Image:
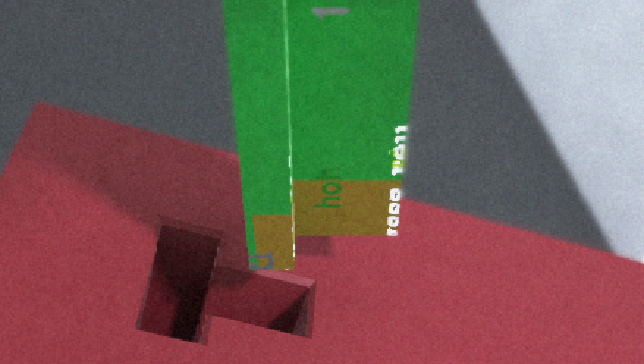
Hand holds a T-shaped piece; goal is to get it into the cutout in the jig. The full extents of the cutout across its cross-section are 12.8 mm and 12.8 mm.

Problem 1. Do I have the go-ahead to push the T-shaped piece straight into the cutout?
No. Swing the T-shaped piece's tail end 13 degrees to the right and 15 degrees further from the camera, pivoting on its leading end. Turn it 4 degrees clockwise, as seen from its tail end. Move the T-shaped piece 0.52 cm to the left and 0.50 cm nearer to the camera. Then guide it straight in.
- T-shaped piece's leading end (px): [324, 213]
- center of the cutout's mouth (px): [230, 288]
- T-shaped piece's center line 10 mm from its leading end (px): [324, 119]
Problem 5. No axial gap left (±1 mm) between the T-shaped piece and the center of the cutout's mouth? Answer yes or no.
no
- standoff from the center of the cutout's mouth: 0.61 cm
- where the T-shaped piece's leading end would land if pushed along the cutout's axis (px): [303, 271]
